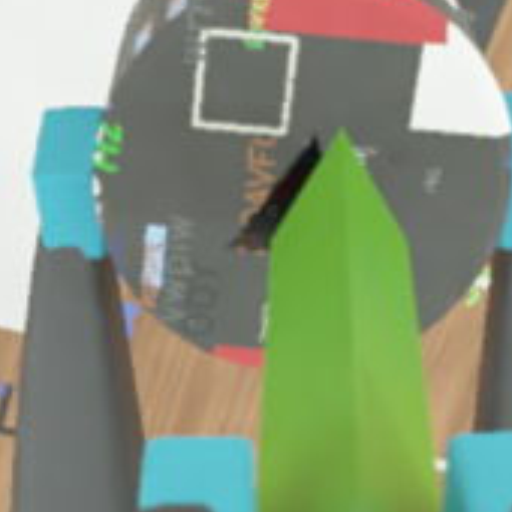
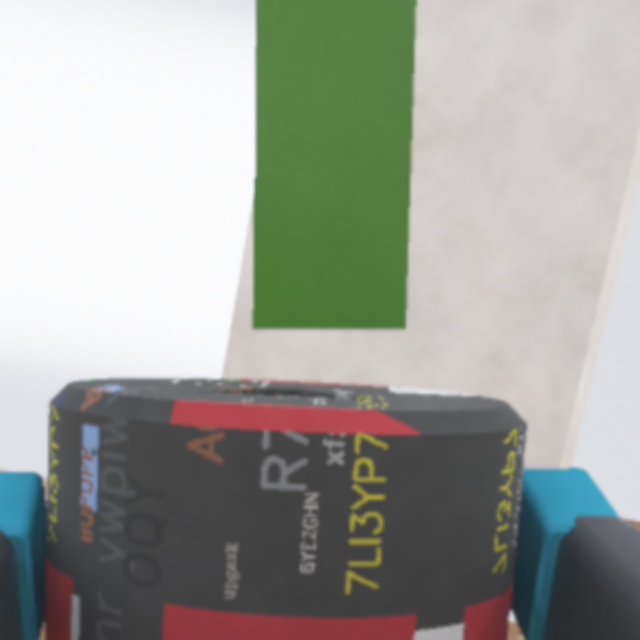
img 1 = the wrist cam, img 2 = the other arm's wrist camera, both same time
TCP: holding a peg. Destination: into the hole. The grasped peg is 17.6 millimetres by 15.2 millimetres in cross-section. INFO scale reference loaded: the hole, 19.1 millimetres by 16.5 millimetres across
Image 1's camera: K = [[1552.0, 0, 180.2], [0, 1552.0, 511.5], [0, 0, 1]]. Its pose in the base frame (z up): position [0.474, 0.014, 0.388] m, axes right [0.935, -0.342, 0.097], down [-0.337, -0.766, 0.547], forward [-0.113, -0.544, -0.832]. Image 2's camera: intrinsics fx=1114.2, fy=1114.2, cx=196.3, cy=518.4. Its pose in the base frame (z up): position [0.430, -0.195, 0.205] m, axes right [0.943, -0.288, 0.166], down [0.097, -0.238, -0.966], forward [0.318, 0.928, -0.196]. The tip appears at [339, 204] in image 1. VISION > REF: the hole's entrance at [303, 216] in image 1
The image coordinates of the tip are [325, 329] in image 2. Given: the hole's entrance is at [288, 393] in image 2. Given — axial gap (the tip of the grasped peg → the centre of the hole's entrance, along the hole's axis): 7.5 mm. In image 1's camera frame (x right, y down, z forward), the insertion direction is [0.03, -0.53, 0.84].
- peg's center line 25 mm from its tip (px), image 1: [342, 285]
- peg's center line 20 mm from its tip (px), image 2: [328, 153]
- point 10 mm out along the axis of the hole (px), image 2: [293, 305]
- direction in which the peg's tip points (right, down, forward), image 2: [0.00, 0.98, 0.18]
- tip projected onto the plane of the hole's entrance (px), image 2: [321, 392]
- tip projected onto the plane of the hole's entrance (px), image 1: [336, 183]

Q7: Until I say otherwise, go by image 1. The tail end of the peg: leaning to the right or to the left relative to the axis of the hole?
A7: left

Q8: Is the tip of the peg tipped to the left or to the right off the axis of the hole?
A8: right

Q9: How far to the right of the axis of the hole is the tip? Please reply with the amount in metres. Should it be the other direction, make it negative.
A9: 0.0048

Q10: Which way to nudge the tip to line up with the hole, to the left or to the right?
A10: left

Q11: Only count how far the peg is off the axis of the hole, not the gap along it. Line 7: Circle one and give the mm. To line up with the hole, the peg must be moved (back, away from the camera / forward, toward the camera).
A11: Back, away from the camera, 3.9 mm

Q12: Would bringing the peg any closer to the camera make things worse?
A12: Yes

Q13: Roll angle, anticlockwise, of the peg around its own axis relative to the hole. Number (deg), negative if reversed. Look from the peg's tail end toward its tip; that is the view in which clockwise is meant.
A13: 6

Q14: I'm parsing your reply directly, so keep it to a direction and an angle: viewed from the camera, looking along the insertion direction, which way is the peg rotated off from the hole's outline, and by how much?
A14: counterclockwise 6°
